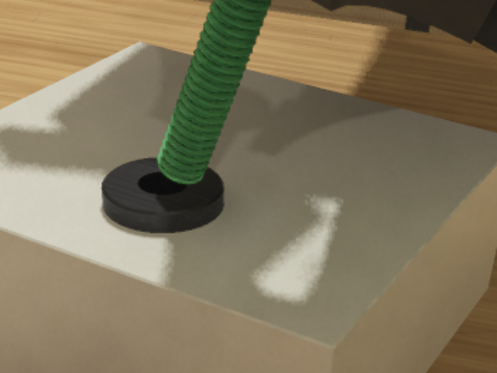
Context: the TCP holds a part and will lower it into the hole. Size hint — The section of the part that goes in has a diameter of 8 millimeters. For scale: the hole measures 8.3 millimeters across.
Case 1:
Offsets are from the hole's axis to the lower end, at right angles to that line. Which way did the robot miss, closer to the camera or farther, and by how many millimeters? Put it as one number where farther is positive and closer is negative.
-2 mm

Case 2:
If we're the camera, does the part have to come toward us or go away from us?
away from us

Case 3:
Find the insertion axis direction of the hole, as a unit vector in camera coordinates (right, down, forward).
[-0.05, 0.77, 0.63]

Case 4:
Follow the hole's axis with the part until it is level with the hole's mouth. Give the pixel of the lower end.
x=180, y=189

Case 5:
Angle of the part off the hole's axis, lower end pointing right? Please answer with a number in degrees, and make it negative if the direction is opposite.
-17

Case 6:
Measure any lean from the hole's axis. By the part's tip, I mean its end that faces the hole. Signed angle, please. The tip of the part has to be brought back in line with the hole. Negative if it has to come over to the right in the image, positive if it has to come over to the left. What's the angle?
-17°

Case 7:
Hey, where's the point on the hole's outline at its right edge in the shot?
x=188, y=183

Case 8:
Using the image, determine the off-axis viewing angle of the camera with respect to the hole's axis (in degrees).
63 degrees

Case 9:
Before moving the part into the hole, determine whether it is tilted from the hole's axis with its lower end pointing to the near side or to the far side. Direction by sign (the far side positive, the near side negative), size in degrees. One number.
11

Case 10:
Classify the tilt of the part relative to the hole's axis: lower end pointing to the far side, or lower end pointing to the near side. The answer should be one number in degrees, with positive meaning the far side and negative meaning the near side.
11

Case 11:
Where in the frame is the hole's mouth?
x=163, y=183

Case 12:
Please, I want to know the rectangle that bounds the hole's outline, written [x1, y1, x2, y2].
[137, 171, 188, 195]

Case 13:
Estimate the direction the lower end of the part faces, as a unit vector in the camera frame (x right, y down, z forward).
[-0.36, 0.61, 0.70]

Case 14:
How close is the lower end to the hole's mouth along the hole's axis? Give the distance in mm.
4 mm
